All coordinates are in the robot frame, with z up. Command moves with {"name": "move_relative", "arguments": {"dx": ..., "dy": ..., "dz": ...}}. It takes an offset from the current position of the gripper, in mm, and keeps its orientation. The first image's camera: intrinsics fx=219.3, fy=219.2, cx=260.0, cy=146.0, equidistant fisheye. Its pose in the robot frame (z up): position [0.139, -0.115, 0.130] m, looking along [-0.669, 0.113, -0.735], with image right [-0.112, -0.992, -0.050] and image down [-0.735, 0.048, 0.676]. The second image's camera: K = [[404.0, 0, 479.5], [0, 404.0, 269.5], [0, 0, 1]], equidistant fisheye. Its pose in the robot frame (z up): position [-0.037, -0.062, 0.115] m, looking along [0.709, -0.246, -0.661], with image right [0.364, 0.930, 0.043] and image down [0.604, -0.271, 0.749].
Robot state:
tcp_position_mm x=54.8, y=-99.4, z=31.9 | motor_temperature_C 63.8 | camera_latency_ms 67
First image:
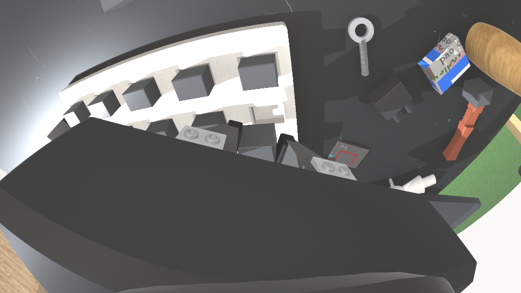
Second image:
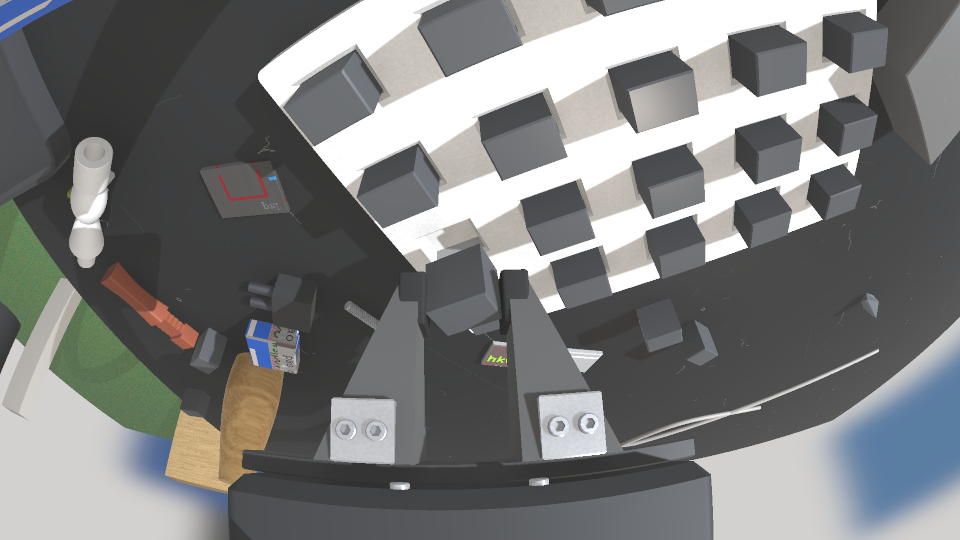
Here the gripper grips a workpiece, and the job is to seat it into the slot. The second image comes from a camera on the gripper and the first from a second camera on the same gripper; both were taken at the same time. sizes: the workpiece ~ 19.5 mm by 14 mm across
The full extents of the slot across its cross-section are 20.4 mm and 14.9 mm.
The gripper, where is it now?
x=54.8, y=-99.4, z=31.9
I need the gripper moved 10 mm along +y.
{"name": "move_relative", "arguments": {"dx": 0.0, "dy": 10.0, "dz": 0.0}}
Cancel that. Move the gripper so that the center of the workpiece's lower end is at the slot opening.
{"name": "move_relative", "arguments": {"dx": 2.3, "dy": -4.8, "dz": -13.7}}
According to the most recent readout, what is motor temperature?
63.8 C
